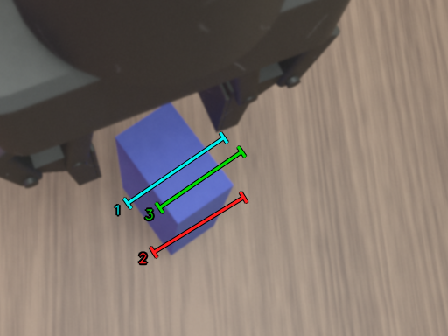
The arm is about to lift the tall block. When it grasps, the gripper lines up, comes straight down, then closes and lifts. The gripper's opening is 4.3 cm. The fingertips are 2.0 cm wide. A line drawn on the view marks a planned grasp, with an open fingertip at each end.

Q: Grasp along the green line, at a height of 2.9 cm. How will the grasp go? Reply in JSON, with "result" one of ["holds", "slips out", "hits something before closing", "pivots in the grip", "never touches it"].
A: {"result": "hits something before closing"}
